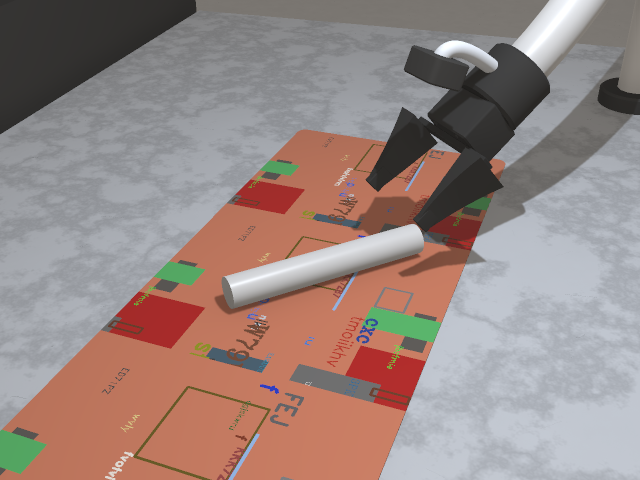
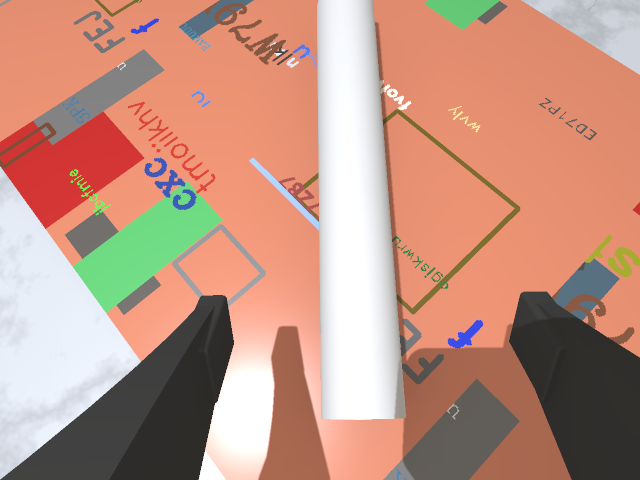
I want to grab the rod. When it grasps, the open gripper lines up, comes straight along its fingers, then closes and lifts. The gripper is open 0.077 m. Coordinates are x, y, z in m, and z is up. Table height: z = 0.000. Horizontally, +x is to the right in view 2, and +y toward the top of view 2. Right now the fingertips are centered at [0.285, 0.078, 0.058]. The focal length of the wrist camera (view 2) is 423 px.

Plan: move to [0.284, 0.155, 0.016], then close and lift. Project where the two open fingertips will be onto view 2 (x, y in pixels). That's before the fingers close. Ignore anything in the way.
[264, 161] and [442, 157]

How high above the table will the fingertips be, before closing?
0.016 m

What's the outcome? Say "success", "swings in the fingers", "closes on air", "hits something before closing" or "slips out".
success
